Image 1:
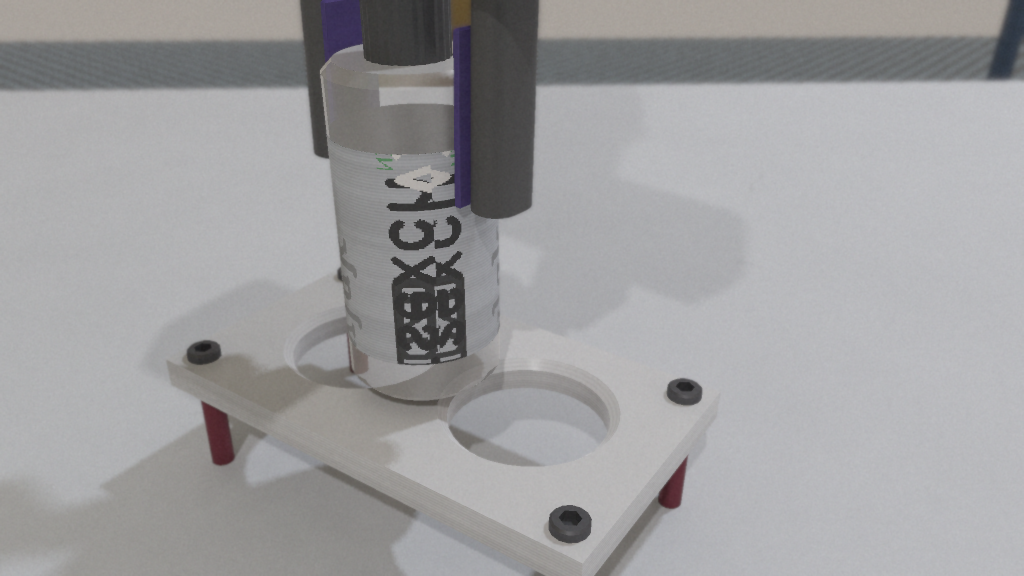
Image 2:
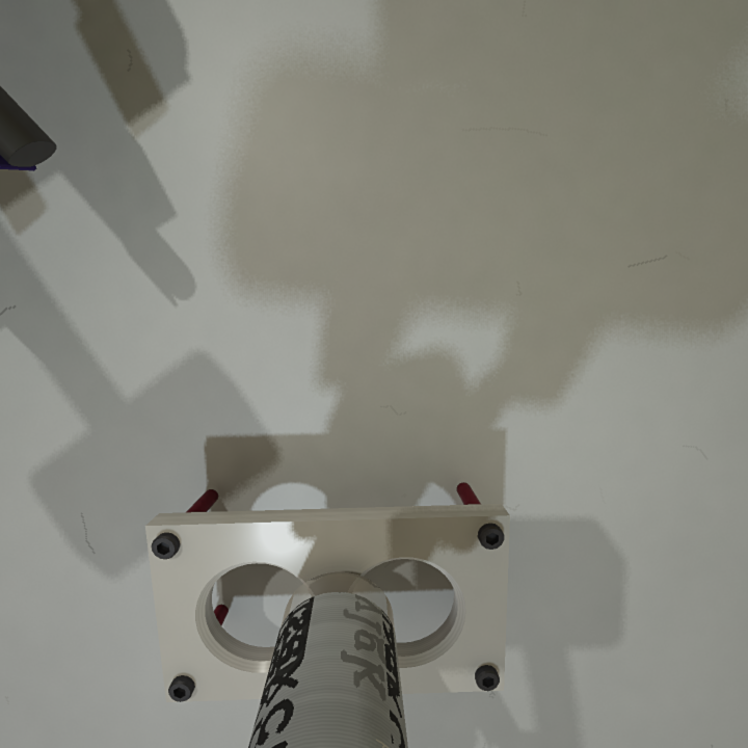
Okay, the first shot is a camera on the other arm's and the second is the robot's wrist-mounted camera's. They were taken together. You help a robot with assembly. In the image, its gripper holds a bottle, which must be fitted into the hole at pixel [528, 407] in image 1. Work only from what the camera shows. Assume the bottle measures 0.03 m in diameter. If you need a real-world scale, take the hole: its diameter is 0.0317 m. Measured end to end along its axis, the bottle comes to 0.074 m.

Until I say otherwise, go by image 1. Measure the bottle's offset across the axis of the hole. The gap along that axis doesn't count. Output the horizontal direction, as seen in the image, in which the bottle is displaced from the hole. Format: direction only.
left

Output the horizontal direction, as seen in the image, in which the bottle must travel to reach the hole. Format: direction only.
right

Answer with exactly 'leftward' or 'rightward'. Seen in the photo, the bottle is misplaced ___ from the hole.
leftward

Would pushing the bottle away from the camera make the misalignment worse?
Yes

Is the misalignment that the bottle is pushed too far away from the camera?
Yes
